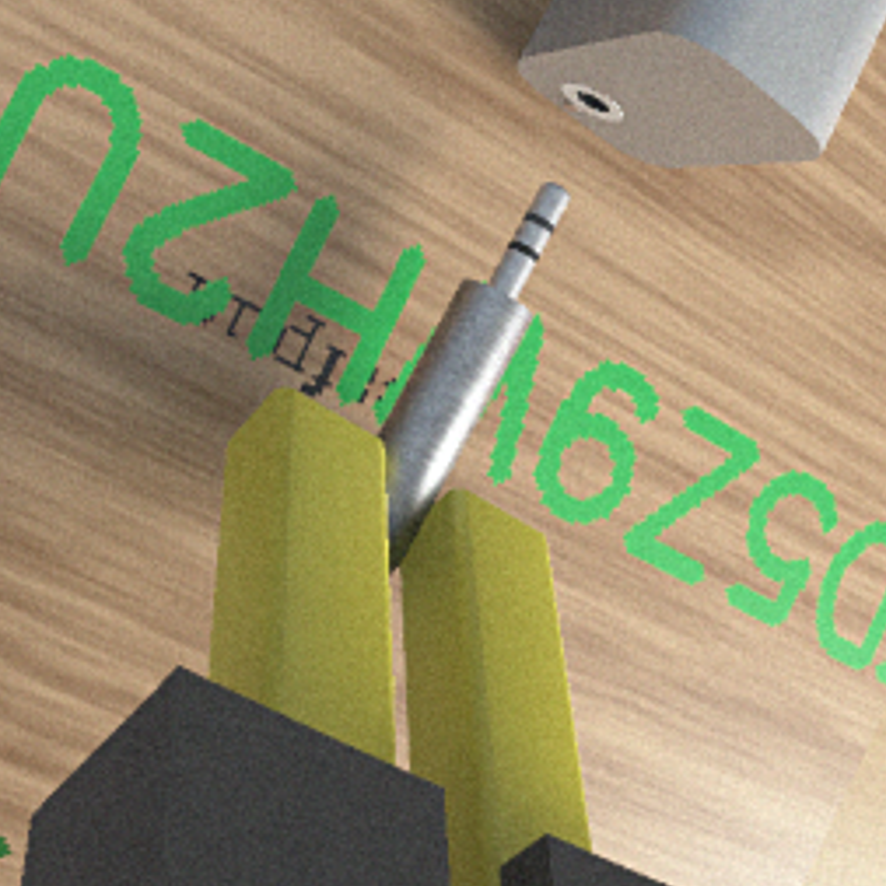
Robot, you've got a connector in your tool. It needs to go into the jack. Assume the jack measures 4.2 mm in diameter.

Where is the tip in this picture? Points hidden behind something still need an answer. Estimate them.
[557, 187]

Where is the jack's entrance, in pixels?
[592, 101]

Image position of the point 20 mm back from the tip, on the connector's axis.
[470, 348]

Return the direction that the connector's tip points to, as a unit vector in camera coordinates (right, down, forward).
[0.47, -0.87, 0.10]

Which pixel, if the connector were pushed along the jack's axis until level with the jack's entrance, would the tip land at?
[604, 102]

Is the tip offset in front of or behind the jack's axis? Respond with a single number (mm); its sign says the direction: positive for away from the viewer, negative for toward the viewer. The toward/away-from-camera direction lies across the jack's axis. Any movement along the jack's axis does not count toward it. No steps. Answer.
-1.6
